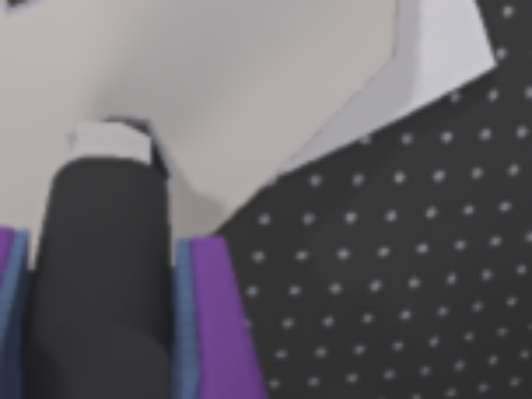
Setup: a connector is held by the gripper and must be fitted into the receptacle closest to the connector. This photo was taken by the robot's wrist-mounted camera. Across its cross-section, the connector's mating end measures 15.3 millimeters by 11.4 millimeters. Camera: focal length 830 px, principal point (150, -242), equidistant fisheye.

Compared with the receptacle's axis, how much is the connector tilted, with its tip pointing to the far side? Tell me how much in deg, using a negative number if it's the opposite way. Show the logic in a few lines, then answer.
Tip at (113, 163)
50 mm back along its center line: (95, 374)
If it were straight, that would be at (130, 353)
The difference has a component of 20.3 px to the far side
At about 6.57 px/mm, that's 20.3 / 6.57 = 3.1 mm
Its back end leans asin(3.1 / 50) = 4° that way, so its tip points to the near side
=> -4
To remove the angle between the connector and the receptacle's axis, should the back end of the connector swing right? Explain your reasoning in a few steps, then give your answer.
Tip at (113, 163)
50 mm back along its center line: (95, 374)
If it were straight, that would be at (130, 353)
The difference has a component of 37.0 px left
At about 9.31 px/mm, that's 37.0 / 9.31 = 4.0 mm
Its back end leans asin(4.0 / 50) = 5° that way, so its tip points right
=> yes
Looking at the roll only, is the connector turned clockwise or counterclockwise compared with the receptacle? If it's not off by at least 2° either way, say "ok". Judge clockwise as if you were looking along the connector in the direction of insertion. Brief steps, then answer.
Across its tip, its midline runs from (78, 161) to (149, 164)
Matched to the receptacle, that would run from (81, 173) to (146, 151)
So it's rolled about 25° clockwise
=> clockwise
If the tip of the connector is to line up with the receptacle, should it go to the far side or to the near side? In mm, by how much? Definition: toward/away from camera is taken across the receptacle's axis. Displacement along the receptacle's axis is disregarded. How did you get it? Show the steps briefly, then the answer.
Tip at (113, 163), receptacle at (125, 163)
Gap along the axis ≈ 3.6 mm
Pushed straight in, it lands at (112, 153)
Its miss has a component of 10.9 px to the near side
Scale that way ≈ 5.26 px/mm
Offset = 10.9 / 5.26 = 2.1 mm
=> 2.1 mm to the far side
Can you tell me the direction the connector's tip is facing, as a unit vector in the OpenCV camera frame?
[0.00, -0.03, 1.00]
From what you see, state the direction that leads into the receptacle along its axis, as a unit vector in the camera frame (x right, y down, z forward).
[-0.08, 0.03, 1.00]
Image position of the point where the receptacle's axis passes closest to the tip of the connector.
(126, 173)
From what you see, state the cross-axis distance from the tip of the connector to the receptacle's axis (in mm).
2.8
